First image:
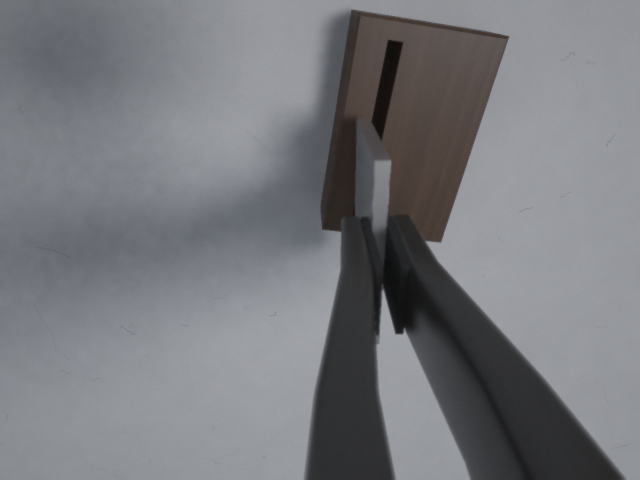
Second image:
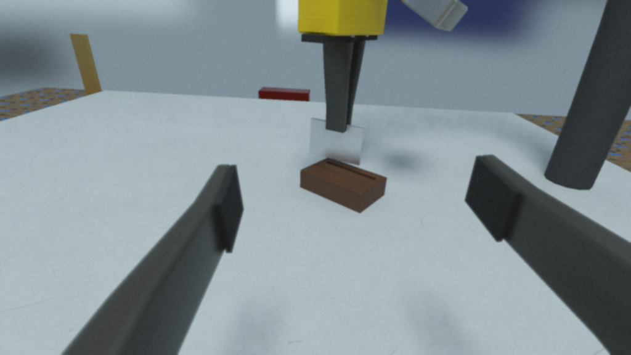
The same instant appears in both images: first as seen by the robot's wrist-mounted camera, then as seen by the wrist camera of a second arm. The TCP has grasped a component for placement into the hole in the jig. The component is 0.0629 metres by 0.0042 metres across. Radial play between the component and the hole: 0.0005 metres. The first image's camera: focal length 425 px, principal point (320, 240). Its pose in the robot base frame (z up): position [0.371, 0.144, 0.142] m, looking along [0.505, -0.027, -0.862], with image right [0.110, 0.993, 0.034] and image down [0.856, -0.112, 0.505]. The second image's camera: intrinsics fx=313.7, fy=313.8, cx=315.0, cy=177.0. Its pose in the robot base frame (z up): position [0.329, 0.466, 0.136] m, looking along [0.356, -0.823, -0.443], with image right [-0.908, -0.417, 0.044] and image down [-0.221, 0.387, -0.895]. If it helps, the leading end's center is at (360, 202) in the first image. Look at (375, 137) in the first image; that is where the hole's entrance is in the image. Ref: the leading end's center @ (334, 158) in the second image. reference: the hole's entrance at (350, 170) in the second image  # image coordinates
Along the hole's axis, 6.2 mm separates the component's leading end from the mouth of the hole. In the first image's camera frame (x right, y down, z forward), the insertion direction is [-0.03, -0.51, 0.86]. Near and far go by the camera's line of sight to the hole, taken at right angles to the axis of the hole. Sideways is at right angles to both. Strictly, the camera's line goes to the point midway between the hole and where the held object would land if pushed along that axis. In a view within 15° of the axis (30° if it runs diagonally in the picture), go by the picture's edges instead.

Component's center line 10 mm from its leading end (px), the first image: (363, 215)
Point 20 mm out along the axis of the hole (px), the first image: (384, 156)
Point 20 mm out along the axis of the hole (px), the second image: (351, 153)
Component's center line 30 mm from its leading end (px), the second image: (336, 133)
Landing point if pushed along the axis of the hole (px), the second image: (333, 163)
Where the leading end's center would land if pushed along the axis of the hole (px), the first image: (358, 195)
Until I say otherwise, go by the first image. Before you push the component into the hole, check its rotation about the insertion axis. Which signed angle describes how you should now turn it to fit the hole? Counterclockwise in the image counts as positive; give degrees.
-9°
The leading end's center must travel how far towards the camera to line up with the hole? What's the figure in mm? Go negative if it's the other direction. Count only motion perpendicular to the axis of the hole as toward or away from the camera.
19.5
